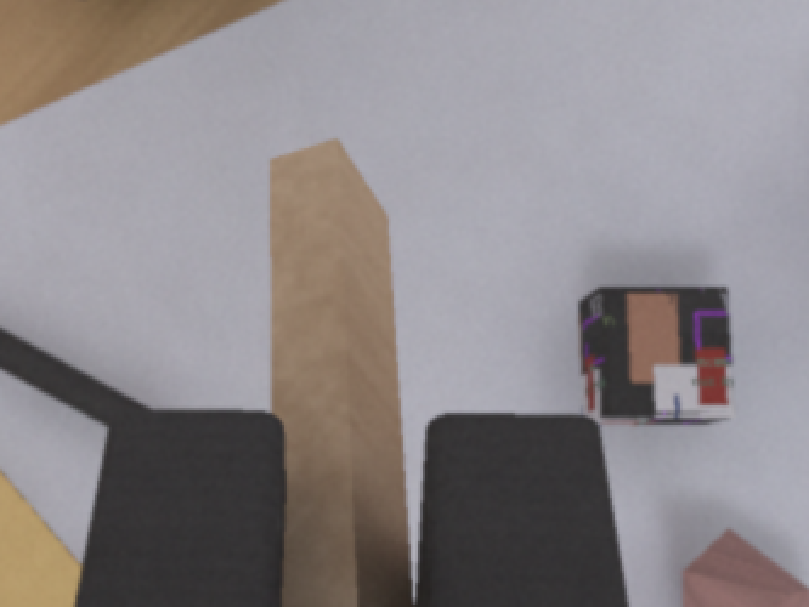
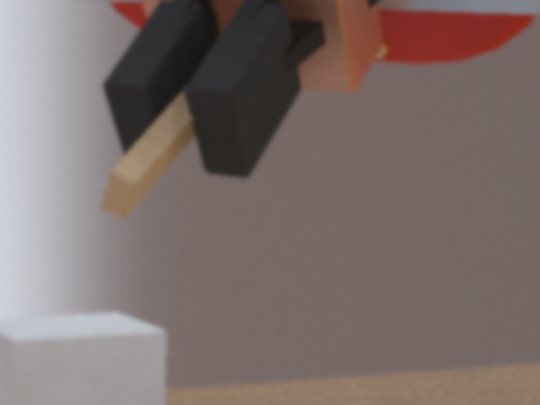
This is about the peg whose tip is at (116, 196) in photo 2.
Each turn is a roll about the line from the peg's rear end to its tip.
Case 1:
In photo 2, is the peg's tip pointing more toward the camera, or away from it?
toward

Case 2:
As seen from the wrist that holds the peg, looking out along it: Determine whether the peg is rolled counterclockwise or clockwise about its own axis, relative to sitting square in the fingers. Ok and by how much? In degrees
counterclockwise, 23.3°

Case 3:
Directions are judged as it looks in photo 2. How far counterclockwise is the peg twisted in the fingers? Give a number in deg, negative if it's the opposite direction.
-23.3
